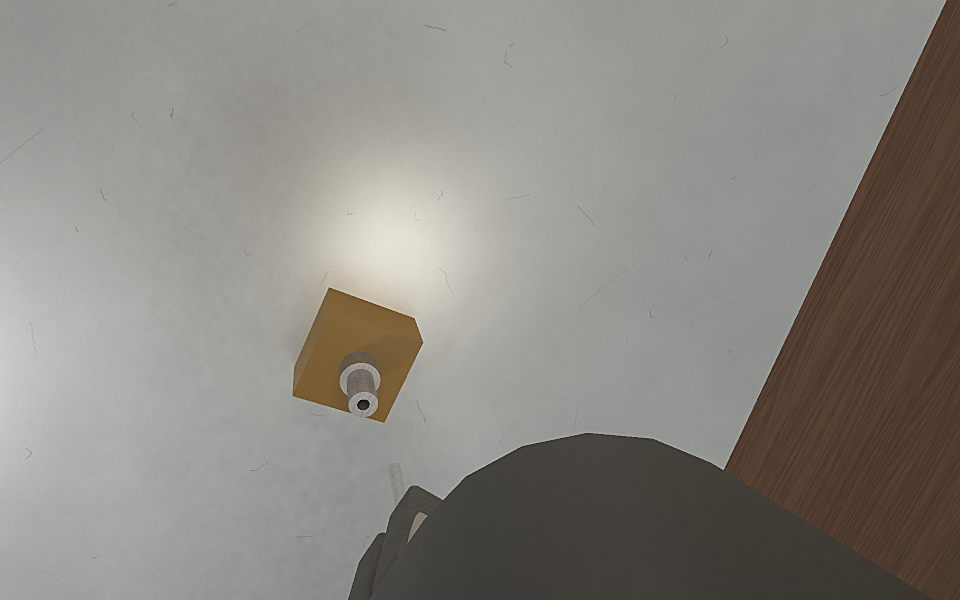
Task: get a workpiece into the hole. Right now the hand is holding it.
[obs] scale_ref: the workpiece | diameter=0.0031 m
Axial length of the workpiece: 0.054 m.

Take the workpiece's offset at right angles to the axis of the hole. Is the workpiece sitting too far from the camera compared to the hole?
Yes
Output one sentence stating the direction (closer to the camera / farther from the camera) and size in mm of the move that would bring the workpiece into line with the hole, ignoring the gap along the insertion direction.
Move it 2 mm closer to the camera.
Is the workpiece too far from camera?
Yes
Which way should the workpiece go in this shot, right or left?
It should go left.
